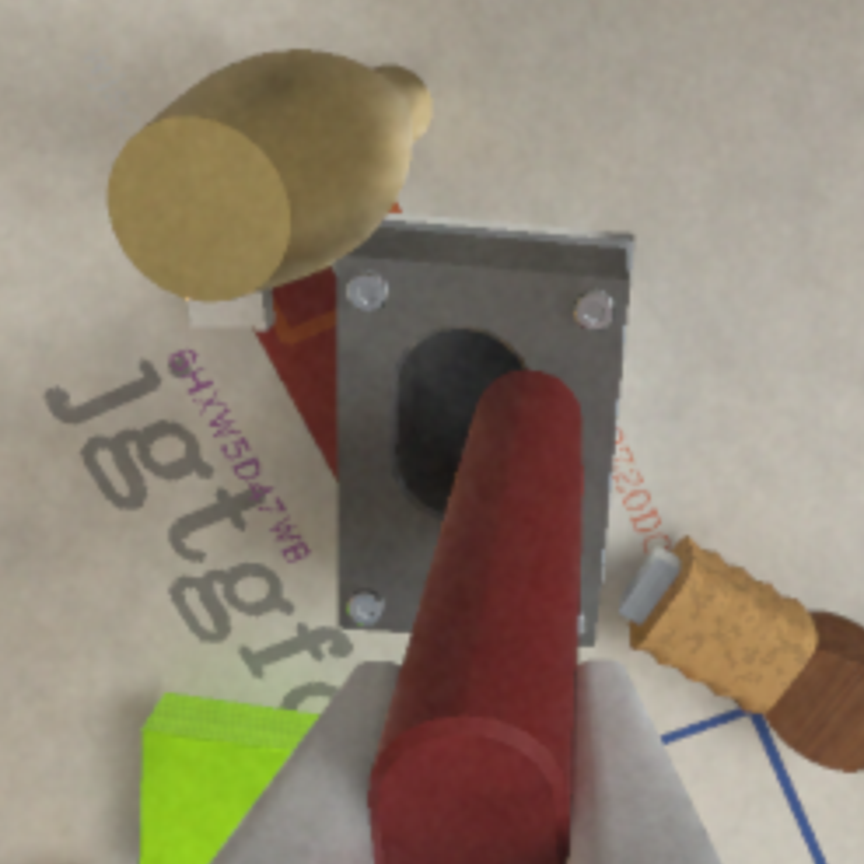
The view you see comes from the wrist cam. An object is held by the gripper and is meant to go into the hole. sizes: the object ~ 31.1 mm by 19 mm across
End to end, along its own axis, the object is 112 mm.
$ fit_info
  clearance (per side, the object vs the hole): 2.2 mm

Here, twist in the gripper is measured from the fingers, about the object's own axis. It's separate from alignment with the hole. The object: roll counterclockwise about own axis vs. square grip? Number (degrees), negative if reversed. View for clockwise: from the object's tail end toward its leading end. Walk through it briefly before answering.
Across its leading end, its midline runs from [484, 451] to [576, 451]
Square in the fingers, that would run from [484, 451] to [576, 451]
So it's rolled about 0°
Final answer: 0
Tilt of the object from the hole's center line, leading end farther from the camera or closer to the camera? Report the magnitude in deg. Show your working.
Leading end at [530, 451]
50 mm back along its center line: [512, 574]
If it were straight, that would be at [511, 573]
The difference has a component of 0.8 px farther from the camera
At about 6.32 px/mm, that's 0.8 / 6.32 = 0.1 mm
Its tail end leans asin(0.1 / 50) = 0° that way
Final answer: 0 deg
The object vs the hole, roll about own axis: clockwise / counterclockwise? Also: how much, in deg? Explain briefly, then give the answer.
Across its leading end, its midline runs from [484, 451] to [576, 451]
Matched to the hole, that would run from [484, 447] to [576, 454]
So it's rolled about 5° counterclockwise
Final answer: Counterclockwise, 5 deg
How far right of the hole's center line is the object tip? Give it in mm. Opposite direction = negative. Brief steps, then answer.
Leading end at [530, 451], hole at [461, 427]
Gap along the axis ≈ 0.2 mm
Pushed straight in, it lands at [530, 450]
Its miss has a component of 72.7 px right
Scale that way ≈ 5.61 px/mm
Offset = 72.7 / 5.61 = 13.0 mm
Final answer: 13.0
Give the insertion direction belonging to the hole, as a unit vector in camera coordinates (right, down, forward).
[0.00, -0.41, 0.91]
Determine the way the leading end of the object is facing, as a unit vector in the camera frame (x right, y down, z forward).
[-0.01, -0.41, 0.91]
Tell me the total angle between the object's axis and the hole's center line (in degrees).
0 deg
